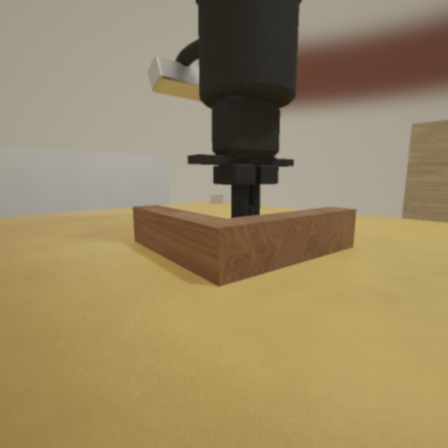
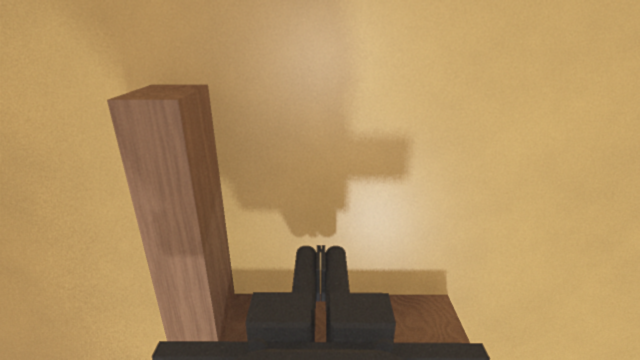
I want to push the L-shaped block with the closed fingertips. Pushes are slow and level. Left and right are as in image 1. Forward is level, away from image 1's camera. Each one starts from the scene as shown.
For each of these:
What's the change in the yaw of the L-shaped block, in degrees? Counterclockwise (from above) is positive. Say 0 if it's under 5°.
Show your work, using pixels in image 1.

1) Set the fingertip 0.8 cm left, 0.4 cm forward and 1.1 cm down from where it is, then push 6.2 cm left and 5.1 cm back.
Center of mass: (234, 234)
Path: (235, 239) to (139, 258)
Looking along the push, its line passes 2.3 cm right of the center of mass.
Pushing on the right turns it counterclockwise.
Answer: 18

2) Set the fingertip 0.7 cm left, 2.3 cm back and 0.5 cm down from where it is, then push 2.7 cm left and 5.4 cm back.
Center of mass: (234, 234)
Path: (237, 239) to (190, 263)
The line of the push goes through the center of mass.
That leaves almost no lever to turn it.
Answer: 0

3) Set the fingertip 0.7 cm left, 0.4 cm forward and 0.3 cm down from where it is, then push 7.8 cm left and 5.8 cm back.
Center of mass: (234, 234)
Path: (236, 229) to (109, 247)
Looking along the push, its line passes 2.4 cm right of the center of mass.
Pushing on the right turns it counterclockwise.
Answer: 22

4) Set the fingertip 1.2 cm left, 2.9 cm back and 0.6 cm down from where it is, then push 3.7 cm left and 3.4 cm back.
Center of mass: (234, 234)
Path: (231, 242) to (167, 257)
The line of the push goes through the center of mass.
That leaves almost no lever to turn it.
Answer: 0

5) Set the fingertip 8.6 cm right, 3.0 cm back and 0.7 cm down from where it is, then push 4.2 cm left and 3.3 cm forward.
Center of mass: (234, 234)
Path: (373, 244) to (298, 234)
Looking along the push, its line passes 5.7 cm right of the center of mass.
Pushing on the right turns it counterclockwise.
Answer: 22

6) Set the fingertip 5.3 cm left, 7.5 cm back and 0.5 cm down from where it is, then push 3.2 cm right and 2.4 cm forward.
Center of mass: (234, 234)
Path: (155, 262) to (218, 250)
Looking along the push, its line passes 1.2 cm right of the center of mass.
Pushing on the right turns it counterclockwise.
Answer: 6

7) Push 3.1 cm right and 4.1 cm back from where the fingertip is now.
Center of mass: (234, 234)
Path: (245, 226) to (299, 238)
Looking along the push, its line passes 2.4 cm left of the center of mass.
Pushing on the left turns it clockwise.
Answer: -10

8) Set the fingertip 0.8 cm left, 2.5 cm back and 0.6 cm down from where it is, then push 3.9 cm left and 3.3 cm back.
Center of mass: (234, 234)
Path: (236, 242) to (172, 255)
Looking along the push, its line passes 0.1 cm right of the center of mass.
That leaves almost no lever to turn it.
Answer: 0
